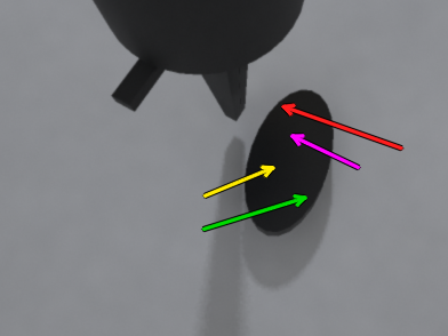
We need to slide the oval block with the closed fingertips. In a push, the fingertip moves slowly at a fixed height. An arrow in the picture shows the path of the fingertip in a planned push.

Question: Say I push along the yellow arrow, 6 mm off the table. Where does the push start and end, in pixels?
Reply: From [205, 195] to [272, 167]

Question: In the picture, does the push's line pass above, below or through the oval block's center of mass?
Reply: Through it

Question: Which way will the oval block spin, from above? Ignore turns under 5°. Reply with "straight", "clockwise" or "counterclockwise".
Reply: straight
